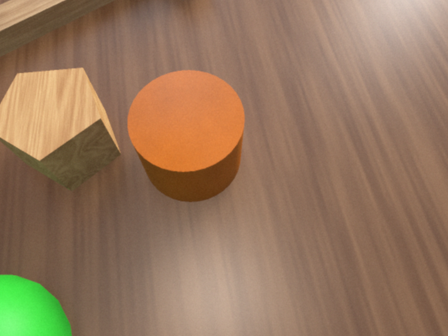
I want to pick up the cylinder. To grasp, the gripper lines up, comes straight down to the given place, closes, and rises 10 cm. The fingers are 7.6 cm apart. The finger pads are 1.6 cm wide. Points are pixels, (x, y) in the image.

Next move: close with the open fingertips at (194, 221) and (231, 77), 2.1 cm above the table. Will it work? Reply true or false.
true
